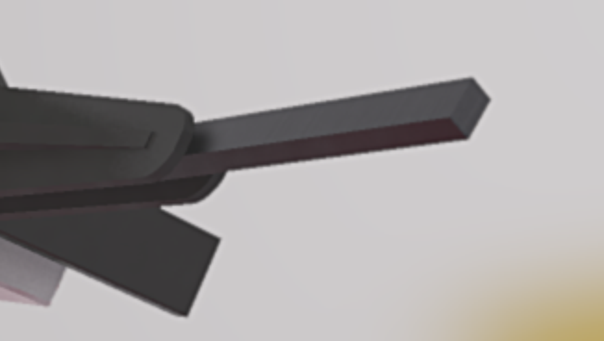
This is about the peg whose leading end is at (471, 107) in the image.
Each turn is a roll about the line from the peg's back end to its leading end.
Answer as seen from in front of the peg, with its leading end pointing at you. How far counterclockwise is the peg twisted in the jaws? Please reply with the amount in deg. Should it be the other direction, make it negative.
-15.7
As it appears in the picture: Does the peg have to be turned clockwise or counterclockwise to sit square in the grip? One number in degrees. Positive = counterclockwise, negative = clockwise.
15.7
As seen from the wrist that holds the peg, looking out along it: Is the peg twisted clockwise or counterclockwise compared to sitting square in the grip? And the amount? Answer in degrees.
Counterclockwise, 15.7°
